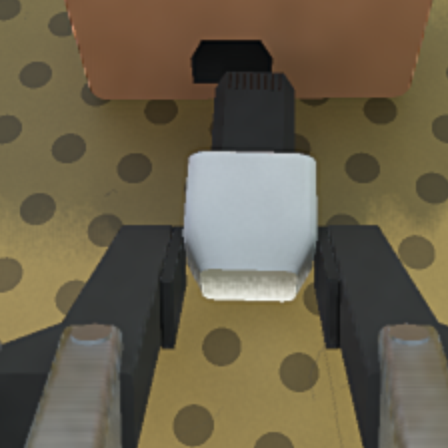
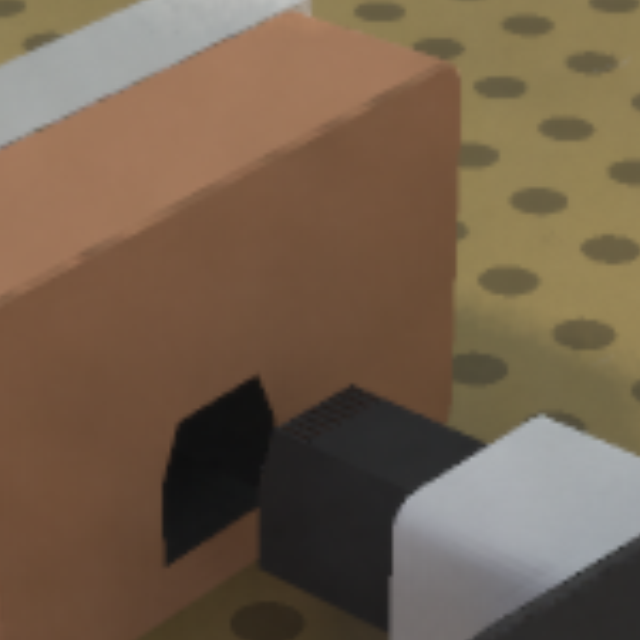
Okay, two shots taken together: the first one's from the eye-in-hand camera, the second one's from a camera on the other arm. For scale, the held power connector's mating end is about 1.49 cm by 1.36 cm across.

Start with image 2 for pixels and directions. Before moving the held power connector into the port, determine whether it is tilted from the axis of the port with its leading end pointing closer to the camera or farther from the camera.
Farther
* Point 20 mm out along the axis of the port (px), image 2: (393, 544)
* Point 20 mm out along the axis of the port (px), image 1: (231, 152)
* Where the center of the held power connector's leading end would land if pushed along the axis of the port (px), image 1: (254, 61)
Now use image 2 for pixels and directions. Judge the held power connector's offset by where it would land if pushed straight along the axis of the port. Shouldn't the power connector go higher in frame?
No
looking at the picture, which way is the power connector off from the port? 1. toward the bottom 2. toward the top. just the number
2
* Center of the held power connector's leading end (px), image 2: (311, 470)
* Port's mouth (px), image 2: (219, 465)
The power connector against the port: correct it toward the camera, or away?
toward the camera
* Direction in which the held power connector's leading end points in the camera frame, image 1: [0.03, -0.85, 0.53]
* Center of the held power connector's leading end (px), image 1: (255, 92)
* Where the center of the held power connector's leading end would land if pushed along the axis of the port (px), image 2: (251, 444)
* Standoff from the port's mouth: 7.1 mm
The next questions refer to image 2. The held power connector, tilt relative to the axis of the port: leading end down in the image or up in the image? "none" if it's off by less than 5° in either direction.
none
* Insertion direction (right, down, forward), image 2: [-0.76, -0.36, 0.54]
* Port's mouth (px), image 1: (231, 62)
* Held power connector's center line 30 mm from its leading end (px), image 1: (250, 238)
